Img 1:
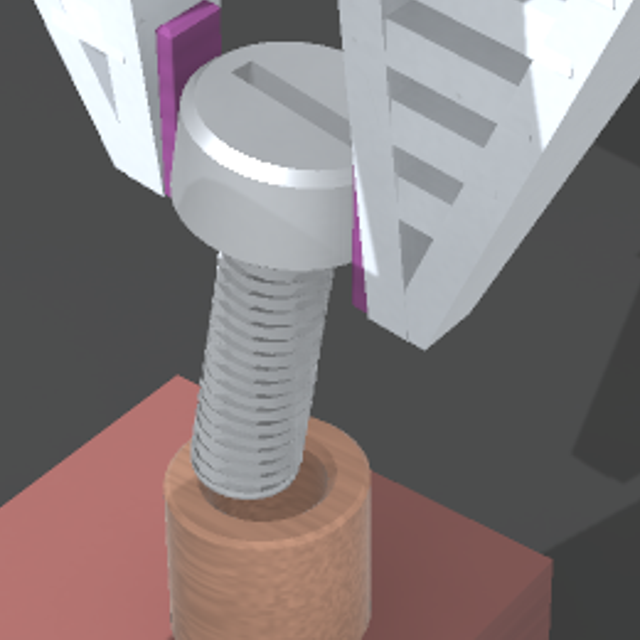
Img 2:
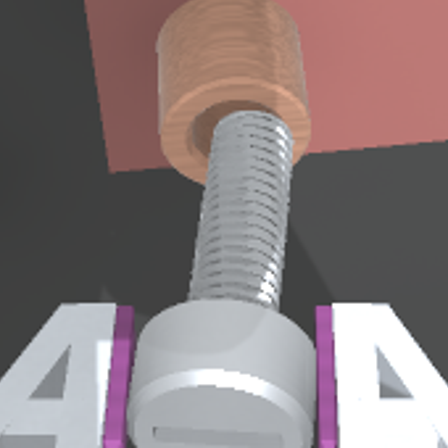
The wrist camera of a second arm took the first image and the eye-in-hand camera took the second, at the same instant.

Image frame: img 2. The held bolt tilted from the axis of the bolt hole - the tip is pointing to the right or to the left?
Right

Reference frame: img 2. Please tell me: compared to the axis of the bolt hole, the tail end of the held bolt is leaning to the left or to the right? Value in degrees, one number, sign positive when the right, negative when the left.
-9

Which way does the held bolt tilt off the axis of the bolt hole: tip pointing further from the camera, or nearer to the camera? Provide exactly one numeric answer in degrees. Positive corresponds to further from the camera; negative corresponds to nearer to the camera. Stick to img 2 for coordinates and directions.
-1

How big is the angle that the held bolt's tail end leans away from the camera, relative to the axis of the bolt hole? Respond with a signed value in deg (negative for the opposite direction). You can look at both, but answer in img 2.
1

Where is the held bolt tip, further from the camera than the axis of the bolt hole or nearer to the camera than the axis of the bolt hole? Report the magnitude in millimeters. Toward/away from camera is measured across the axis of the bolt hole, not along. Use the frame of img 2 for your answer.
Nearer, 0.5 mm
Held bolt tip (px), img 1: (245, 461)
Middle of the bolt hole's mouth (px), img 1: (267, 474)
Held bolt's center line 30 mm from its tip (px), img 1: (297, 129)
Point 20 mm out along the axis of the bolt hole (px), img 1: (261, 244)
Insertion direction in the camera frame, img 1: [-0.05, 0.87, 0.48]
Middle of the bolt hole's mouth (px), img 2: (236, 137)
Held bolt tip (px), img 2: (253, 137)
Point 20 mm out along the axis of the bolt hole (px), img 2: (250, 306)
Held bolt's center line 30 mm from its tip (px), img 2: (220, 414)
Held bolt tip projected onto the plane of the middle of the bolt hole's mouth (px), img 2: (252, 131)
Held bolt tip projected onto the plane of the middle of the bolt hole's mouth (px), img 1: (245, 469)

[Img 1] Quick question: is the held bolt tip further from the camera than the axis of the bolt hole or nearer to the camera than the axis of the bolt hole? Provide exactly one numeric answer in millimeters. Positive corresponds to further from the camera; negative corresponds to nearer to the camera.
0.7

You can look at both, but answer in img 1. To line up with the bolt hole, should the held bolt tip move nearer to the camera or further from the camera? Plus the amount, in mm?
Nearer, 0.7 mm
